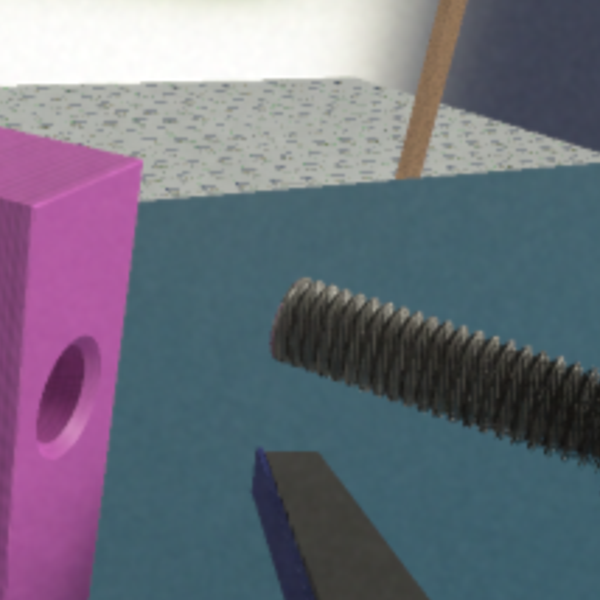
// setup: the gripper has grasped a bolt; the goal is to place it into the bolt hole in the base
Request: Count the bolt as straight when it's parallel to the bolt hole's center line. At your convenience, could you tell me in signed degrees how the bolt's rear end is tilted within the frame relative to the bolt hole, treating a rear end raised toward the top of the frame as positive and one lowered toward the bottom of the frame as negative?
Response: -3°
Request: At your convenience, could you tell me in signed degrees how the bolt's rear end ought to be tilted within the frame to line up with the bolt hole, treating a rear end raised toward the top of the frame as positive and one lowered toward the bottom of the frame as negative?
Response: +3°
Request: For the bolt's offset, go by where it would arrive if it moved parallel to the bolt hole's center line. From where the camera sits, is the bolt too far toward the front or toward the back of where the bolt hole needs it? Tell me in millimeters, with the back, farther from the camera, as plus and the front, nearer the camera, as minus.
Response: +36.9 mm
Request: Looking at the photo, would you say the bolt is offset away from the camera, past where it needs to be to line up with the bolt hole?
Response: Yes
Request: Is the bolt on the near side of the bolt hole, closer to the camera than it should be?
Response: No
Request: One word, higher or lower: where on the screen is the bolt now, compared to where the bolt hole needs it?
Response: higher
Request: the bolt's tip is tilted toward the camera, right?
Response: no
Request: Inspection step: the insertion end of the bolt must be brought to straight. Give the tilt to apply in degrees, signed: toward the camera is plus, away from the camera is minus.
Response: 6°
